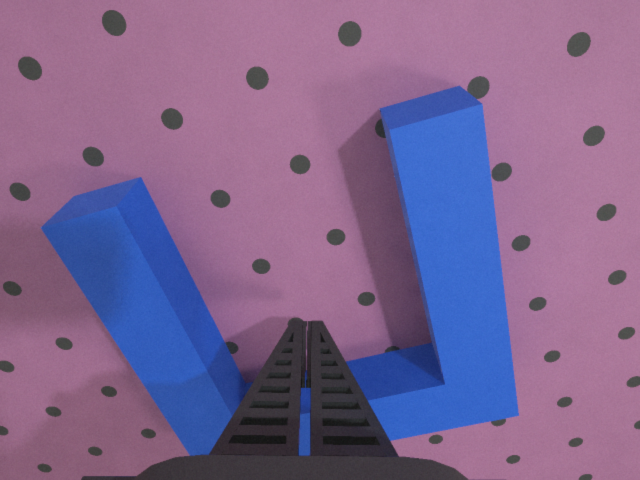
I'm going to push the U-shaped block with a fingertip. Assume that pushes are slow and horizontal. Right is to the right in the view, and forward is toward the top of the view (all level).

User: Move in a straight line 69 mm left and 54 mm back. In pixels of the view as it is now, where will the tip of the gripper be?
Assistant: (134, 432)

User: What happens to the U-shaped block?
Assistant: It slides, and turns counterclockwise by about 10° (seen from above).
